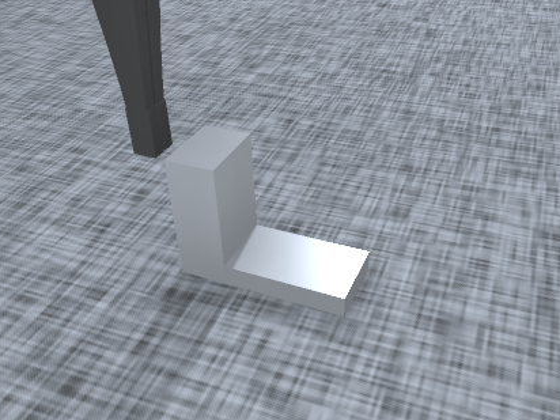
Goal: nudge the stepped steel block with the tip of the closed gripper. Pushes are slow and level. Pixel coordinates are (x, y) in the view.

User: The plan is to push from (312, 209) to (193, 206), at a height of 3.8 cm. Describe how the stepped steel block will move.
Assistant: It slides, and turns clockwise by about 20° (seen from above).
